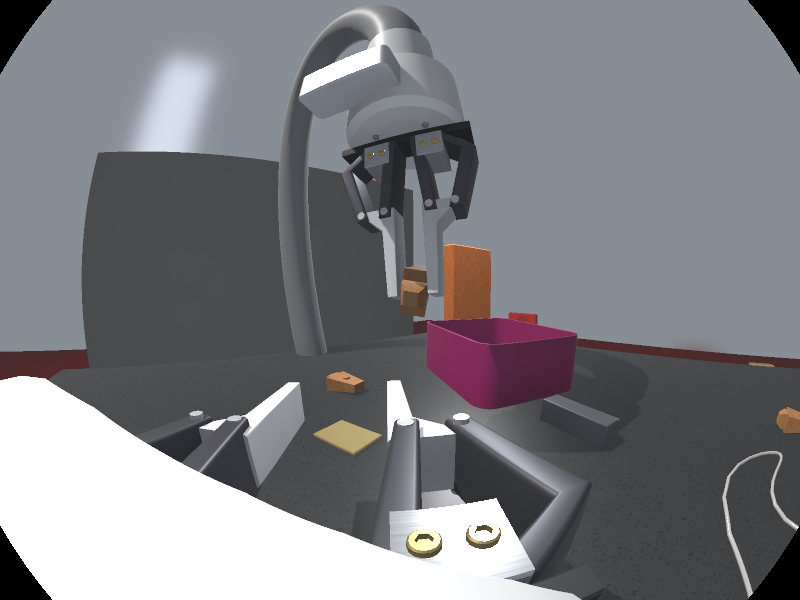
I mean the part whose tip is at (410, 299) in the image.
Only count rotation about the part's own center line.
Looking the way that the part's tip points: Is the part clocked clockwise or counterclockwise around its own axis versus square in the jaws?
counterclockwise
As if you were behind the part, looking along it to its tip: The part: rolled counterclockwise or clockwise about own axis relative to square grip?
counterclockwise
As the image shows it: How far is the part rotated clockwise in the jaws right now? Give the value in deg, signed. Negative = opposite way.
+16
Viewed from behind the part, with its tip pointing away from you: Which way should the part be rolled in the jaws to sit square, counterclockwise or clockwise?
clockwise
